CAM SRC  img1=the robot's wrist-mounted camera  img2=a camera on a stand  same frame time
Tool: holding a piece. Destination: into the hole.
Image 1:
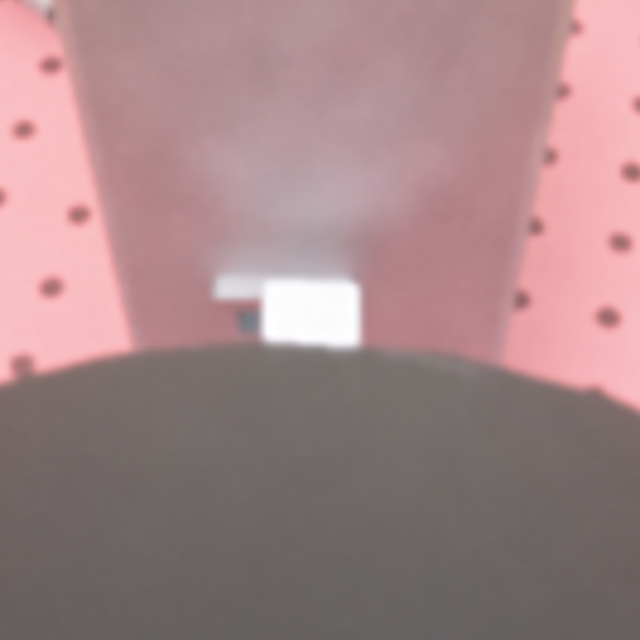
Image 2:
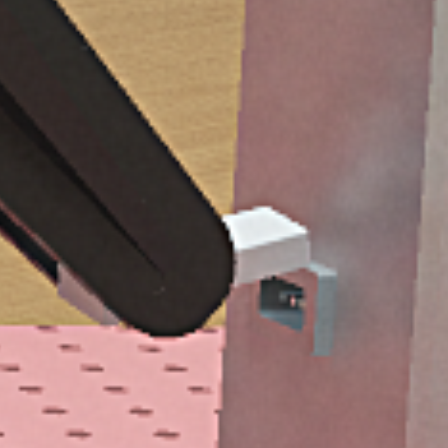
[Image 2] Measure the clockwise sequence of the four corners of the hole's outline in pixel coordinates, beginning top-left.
(260, 270), (305, 288), (302, 333), (258, 314)

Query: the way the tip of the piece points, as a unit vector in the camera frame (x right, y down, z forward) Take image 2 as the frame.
[0.91, -0.19, 0.36]

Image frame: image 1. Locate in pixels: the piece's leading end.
(309, 290)

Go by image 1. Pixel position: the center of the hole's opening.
(284, 322)

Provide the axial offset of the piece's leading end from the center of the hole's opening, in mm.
1.3

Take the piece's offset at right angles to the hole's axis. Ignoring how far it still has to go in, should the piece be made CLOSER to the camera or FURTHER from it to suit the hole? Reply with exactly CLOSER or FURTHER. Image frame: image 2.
FURTHER

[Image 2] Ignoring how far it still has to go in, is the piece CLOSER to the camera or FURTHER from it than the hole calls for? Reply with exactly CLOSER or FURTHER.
CLOSER

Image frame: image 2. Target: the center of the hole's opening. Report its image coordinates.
(281, 301)

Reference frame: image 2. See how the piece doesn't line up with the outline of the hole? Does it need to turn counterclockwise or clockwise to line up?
counterclockwise

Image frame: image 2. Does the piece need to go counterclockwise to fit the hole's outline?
Yes

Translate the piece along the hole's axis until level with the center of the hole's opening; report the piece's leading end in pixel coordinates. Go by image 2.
(299, 235)

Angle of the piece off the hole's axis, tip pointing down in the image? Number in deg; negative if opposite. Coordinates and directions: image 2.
-11

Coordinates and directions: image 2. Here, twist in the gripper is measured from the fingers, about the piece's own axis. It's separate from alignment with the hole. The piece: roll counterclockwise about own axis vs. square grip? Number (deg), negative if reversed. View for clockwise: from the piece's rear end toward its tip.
-7

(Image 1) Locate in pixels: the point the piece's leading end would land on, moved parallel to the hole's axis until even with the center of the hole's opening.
(309, 279)

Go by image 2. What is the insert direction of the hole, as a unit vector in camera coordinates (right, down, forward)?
[0.92, 0.00, 0.39]

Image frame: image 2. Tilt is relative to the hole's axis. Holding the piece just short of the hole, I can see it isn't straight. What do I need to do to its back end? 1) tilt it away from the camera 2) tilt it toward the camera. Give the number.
2

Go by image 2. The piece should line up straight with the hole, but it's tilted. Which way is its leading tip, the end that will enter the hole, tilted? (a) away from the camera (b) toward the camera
b

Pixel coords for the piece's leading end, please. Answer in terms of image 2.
(289, 236)

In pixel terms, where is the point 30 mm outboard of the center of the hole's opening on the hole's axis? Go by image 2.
(49, 313)

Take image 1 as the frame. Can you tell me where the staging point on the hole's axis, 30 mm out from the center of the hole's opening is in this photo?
(281, 597)

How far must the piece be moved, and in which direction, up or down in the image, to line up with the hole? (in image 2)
7.3 mm down

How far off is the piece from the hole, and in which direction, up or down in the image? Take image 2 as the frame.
7.3 mm up
